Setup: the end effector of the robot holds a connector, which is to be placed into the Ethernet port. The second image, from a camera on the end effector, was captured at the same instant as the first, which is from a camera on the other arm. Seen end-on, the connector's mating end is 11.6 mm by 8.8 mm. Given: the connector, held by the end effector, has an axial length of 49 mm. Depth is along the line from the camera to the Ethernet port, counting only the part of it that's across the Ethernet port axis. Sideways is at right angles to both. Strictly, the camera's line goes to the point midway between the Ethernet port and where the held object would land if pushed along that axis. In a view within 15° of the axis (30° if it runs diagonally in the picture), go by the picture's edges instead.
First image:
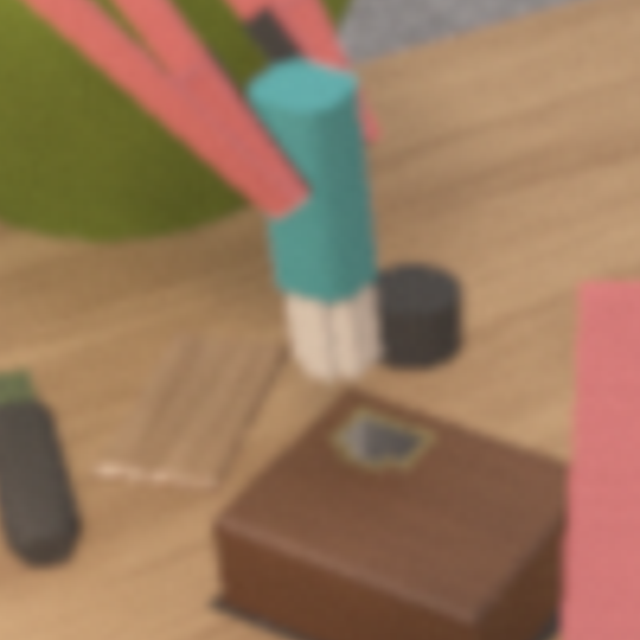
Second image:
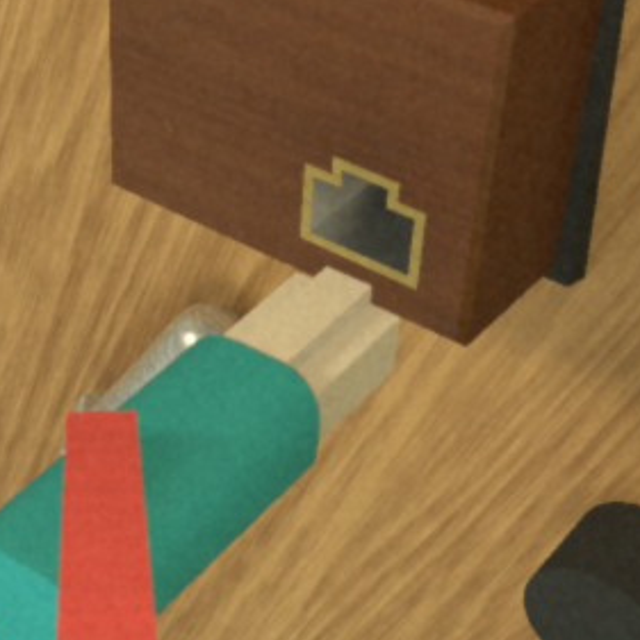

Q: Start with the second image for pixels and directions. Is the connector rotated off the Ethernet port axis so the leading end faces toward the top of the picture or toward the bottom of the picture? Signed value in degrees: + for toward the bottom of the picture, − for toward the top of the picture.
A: -1.2
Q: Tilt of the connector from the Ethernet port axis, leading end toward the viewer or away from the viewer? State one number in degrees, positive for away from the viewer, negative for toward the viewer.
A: 1.1
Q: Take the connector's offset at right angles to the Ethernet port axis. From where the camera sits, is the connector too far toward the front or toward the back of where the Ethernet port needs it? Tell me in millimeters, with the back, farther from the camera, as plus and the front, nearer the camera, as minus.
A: -4.0 mm
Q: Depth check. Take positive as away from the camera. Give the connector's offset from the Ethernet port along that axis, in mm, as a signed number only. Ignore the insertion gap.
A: -4.0
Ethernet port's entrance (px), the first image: (382, 438)
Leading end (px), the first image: (338, 358)
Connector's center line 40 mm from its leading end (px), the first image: (310, 138)
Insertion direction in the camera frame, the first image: [0.02, 0.80, 0.60]
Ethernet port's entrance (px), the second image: (361, 225)
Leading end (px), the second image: (346, 320)
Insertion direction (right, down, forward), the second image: [0.67, -0.53, 0.52]
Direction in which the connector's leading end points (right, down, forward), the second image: [0.65, -0.54, 0.54]
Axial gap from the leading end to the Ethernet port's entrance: 1.34 cm
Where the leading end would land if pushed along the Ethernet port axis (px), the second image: (422, 254)
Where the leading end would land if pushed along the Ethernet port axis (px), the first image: (344, 424)
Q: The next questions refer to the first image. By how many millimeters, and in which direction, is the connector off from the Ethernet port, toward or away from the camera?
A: 4.5 mm away from the camera
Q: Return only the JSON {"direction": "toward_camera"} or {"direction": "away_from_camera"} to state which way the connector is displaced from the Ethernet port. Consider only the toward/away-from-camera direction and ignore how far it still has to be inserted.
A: {"direction": "away_from_camera"}
